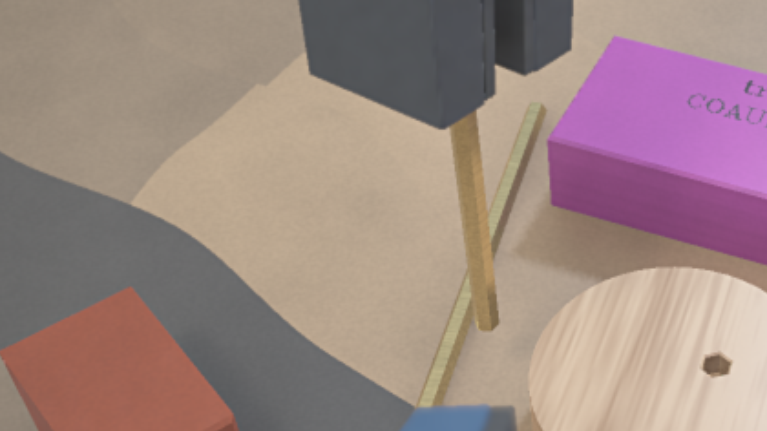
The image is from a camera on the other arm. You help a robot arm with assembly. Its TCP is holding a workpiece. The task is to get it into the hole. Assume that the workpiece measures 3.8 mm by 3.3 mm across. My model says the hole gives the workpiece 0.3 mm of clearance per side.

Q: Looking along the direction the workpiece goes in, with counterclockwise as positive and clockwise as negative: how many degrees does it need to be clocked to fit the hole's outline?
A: 19.0°
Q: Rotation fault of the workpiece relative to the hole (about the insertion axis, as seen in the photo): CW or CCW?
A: CW
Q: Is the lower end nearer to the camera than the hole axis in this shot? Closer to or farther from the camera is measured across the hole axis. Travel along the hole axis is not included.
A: no
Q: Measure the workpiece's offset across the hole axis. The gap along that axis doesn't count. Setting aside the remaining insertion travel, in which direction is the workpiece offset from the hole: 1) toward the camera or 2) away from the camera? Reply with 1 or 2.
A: 2
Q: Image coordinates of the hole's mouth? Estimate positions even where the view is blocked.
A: [716, 364]
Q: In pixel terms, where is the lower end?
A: [487, 323]
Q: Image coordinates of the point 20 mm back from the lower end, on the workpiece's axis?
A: [476, 232]
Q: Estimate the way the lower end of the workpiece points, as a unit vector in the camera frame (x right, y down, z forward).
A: [-0.06, 0.68, 0.73]
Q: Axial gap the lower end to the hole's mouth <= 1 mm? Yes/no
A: yes
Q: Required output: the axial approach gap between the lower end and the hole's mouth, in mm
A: 0
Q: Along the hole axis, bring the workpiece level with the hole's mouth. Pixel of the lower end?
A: [487, 324]
